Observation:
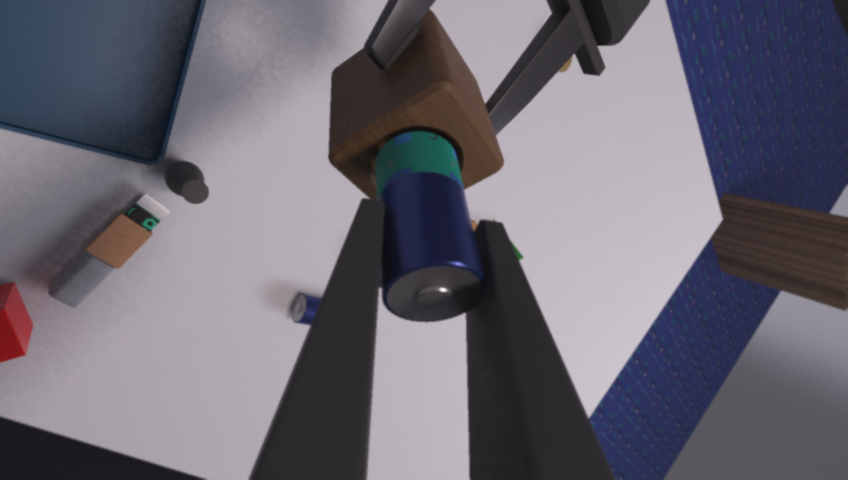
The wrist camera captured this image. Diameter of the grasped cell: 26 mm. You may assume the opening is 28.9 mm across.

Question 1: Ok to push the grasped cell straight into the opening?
Not yet. Shift the grasped cell 2.5 mm away from the viewer. Then guide it straight in.

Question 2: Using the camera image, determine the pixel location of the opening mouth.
[415, 165]

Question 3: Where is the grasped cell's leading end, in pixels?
[416, 164]

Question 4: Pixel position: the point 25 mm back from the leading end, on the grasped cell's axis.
[424, 222]

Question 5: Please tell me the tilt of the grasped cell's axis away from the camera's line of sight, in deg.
40

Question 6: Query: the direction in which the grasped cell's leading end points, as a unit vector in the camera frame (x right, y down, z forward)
[-0.11, -0.75, 0.65]

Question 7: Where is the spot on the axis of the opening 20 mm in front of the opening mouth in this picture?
[422, 209]

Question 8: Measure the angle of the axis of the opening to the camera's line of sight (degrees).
41

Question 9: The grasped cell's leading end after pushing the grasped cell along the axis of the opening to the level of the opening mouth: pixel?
[415, 159]
